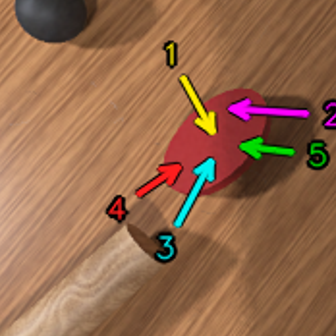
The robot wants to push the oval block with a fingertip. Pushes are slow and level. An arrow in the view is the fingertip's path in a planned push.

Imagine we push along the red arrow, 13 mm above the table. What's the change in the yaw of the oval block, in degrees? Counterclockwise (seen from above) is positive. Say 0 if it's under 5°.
0
